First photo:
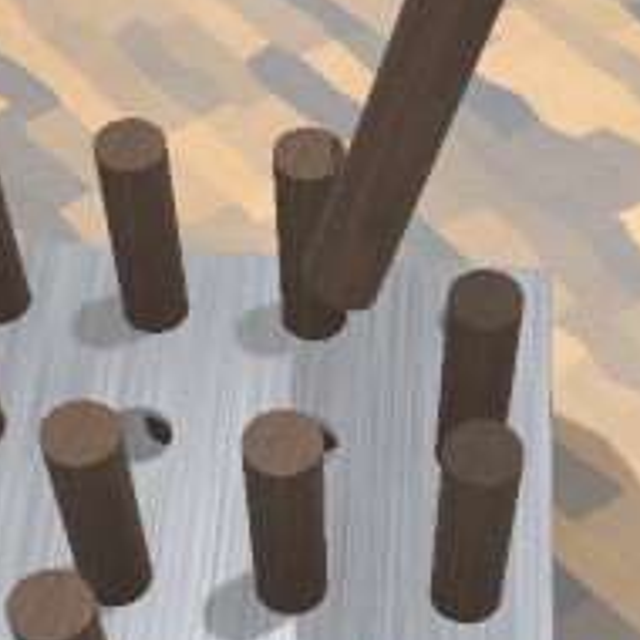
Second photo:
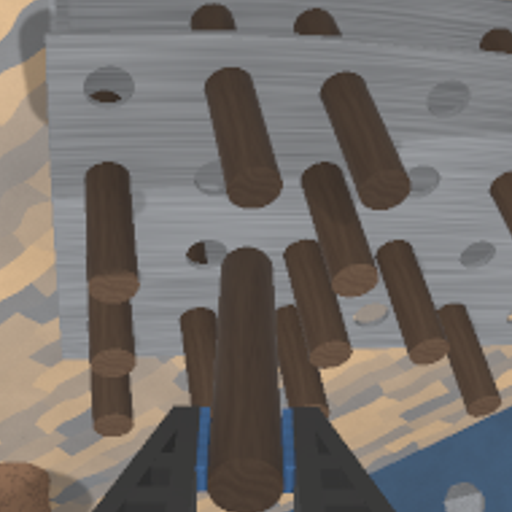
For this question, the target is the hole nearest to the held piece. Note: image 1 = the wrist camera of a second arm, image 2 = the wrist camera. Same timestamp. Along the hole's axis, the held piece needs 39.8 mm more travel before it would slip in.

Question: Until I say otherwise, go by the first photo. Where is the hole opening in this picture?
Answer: [303, 442]
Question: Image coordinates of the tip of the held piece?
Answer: [339, 284]
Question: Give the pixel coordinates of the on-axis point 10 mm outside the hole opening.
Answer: [301, 405]
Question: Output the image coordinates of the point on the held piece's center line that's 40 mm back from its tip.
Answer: [438, 40]
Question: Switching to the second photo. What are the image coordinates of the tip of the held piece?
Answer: [246, 270]
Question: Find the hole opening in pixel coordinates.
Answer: [217, 178]
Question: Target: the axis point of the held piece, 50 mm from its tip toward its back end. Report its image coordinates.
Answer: [246, 406]
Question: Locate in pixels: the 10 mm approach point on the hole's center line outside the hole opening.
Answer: [222, 203]
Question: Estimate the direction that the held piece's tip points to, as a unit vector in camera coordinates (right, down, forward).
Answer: [0.03, -0.59, 0.80]
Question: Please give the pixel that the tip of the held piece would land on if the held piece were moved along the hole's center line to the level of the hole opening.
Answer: [222, 158]
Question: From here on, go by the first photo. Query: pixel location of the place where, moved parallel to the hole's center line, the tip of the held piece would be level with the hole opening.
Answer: [341, 448]
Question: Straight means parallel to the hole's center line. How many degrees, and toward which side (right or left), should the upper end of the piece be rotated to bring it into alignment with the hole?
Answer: 19° to the left
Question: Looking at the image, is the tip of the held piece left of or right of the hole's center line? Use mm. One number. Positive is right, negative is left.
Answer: 6.4
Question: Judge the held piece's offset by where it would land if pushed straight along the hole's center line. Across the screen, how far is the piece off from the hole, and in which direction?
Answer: 6.4 mm to the right
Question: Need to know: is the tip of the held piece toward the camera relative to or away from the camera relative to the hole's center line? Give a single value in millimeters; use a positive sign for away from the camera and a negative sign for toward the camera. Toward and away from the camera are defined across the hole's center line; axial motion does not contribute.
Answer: -1.4
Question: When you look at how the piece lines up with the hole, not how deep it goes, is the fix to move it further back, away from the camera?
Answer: Yes
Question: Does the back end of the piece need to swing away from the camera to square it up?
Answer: No
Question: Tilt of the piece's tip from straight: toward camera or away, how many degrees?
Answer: Toward, 10°
